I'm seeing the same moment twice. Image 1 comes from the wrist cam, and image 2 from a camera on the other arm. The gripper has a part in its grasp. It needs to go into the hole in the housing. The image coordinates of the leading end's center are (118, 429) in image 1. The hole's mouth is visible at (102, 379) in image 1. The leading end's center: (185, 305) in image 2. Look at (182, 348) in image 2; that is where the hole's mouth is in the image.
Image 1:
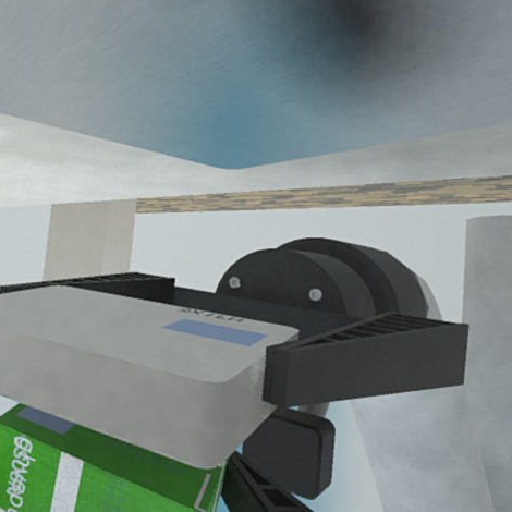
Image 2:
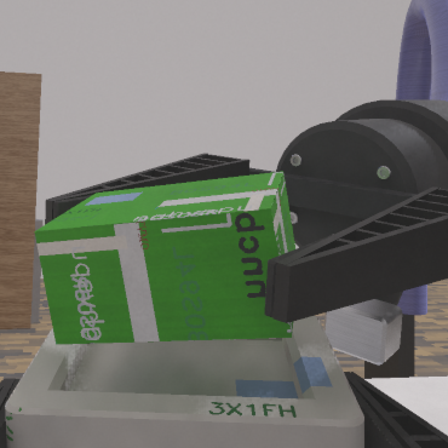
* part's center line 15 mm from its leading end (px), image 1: (108, 480)
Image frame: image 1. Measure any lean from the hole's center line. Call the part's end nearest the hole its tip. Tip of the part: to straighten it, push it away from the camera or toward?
Away
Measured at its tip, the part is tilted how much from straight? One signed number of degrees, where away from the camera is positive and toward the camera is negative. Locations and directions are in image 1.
-5°
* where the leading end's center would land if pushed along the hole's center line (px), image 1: (122, 374)
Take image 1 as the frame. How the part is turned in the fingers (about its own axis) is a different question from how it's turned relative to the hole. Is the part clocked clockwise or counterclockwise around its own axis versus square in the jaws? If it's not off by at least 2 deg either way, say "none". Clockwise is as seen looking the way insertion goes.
counterclockwise
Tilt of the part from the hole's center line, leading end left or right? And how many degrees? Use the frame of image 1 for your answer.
7 deg right
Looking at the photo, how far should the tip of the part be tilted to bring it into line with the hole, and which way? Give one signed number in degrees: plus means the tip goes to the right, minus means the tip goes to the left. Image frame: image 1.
-7°
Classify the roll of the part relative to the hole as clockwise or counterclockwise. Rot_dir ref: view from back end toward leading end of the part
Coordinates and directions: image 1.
clockwise
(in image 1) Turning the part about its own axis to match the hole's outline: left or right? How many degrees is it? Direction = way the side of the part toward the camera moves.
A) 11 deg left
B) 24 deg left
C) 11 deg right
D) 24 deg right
A
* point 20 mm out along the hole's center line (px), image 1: (97, 455)
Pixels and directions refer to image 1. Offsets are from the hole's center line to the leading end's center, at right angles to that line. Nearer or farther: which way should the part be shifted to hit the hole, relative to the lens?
Nearer
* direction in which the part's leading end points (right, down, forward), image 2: [0.17, 0.98, 0.07]
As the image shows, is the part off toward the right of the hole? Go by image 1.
Yes
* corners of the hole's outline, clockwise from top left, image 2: (91, 315), (281, 319), (305, 394), (57, 386)
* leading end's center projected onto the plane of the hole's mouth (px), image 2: (187, 362)
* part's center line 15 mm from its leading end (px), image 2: (176, 248)
